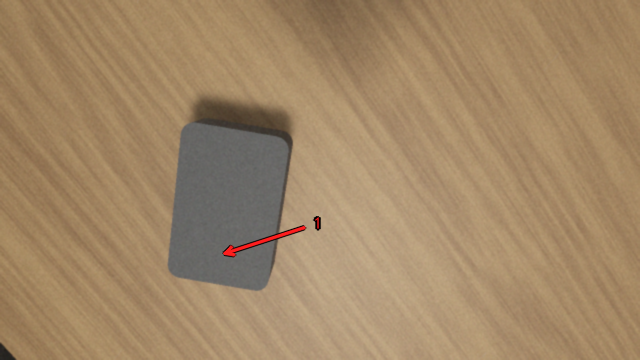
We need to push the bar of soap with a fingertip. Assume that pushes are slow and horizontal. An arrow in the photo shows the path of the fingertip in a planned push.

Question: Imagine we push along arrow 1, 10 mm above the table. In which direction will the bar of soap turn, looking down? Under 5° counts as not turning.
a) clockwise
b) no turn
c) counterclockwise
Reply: a
